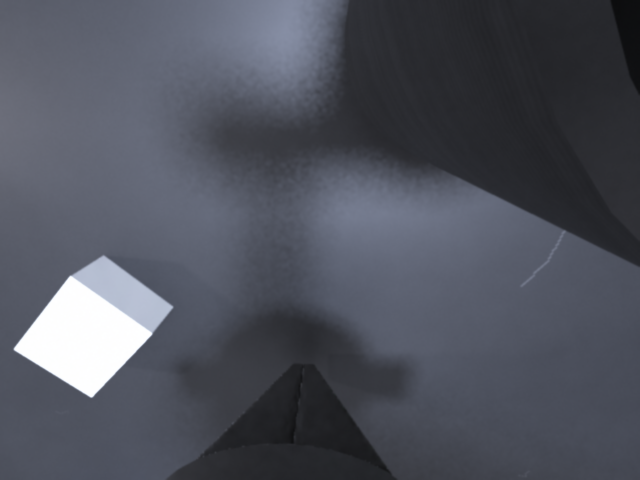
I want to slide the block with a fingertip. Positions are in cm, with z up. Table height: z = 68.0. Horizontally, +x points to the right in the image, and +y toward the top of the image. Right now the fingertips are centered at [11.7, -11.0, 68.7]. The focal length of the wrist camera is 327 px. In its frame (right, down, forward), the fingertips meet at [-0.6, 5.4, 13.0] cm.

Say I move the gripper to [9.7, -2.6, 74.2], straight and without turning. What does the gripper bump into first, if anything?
Nothing
